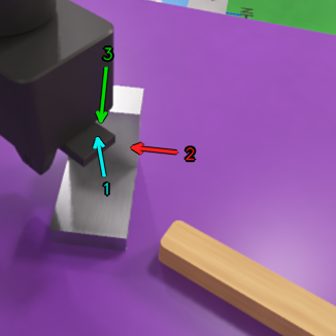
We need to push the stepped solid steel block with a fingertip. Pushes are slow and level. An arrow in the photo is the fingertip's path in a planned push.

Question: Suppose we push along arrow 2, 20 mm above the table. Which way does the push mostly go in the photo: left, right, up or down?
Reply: left

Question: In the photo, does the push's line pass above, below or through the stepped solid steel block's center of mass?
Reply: Above it

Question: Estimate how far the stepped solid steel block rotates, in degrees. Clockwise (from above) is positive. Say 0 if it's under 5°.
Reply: -25
